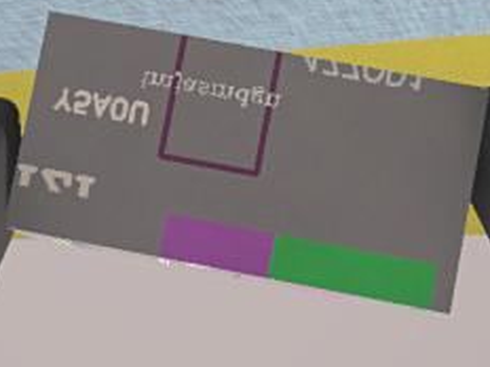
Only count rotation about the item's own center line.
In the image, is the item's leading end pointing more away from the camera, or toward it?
away
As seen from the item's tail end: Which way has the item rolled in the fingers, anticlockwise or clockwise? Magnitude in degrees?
clockwise, 12°
